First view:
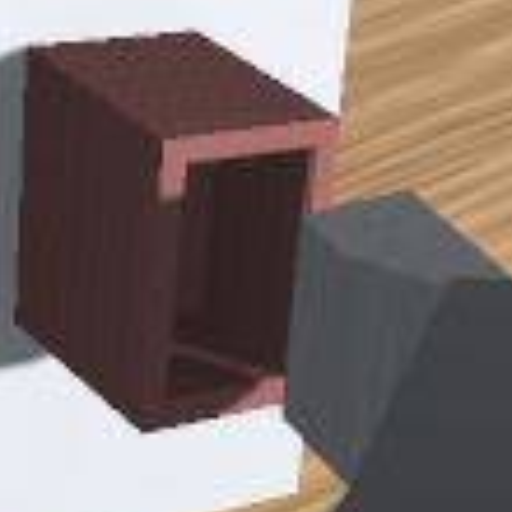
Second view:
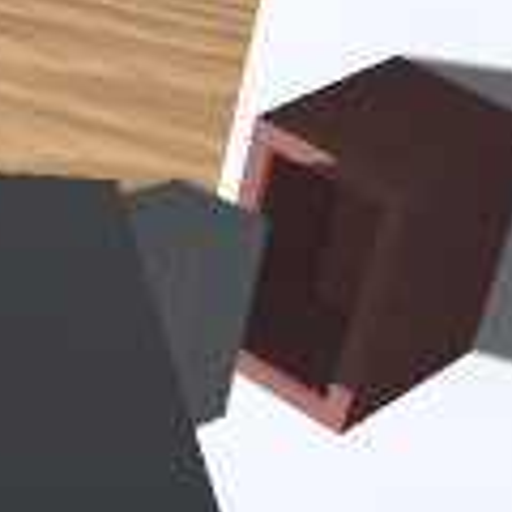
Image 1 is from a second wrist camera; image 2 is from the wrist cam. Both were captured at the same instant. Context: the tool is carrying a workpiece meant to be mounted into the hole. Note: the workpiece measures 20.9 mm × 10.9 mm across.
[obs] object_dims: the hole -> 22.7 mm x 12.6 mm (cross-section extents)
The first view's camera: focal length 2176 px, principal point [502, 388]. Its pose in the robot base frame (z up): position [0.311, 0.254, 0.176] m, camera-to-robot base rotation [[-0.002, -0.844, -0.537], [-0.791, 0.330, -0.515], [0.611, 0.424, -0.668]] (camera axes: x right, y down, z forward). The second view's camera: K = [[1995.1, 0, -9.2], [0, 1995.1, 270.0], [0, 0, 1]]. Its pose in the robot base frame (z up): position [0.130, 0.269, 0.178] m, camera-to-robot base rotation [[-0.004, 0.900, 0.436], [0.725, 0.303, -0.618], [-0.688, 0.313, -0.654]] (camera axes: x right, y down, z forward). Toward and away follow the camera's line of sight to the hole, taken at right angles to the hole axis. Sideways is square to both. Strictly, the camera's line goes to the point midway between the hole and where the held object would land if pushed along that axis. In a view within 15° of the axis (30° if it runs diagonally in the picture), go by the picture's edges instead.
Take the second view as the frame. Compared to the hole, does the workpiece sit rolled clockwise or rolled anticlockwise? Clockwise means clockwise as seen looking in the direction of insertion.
Anticlockwise
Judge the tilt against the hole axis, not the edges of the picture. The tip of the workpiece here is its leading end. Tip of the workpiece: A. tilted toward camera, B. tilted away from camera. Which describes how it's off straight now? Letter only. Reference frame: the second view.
B
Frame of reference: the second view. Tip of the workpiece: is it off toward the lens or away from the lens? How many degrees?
Away from the lens, 6°
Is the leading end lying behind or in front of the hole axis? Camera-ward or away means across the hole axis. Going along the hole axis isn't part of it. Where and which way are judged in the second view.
Behind
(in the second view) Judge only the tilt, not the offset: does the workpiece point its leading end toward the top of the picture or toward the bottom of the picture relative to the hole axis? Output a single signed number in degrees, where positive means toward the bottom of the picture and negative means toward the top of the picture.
5
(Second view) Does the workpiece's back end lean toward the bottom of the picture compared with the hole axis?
No
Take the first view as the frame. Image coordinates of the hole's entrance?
[241, 276]
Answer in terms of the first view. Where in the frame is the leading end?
[343, 304]
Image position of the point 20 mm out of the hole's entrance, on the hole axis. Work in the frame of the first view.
[369, 371]
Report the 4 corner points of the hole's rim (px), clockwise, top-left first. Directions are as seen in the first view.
[189, 166], [312, 149], [288, 378], [170, 402]
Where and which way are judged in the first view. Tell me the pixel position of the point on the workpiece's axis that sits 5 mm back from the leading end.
[375, 334]
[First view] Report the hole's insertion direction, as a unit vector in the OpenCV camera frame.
[-0.61, -0.42, 0.67]
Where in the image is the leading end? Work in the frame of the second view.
[201, 297]
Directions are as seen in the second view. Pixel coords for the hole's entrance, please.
[298, 278]
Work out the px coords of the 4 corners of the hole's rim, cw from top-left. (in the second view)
[271, 151], [377, 208], [324, 401], [226, 341]
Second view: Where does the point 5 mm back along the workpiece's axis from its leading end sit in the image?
[170, 308]
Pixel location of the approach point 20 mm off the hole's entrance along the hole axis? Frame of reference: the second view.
[170, 347]
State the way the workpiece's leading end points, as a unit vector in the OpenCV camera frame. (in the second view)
[0.67, -0.20, 0.72]
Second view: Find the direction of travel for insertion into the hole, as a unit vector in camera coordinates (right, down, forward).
[0.69, -0.31, 0.65]
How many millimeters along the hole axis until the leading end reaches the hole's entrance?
10 mm
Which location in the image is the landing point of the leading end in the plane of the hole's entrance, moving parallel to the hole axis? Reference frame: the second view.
[262, 266]
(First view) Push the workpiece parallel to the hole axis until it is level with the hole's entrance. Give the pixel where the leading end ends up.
[282, 261]
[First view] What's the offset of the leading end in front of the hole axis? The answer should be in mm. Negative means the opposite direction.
-3
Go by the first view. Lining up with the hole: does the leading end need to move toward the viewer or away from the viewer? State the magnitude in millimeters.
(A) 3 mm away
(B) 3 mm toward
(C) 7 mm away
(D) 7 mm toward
B
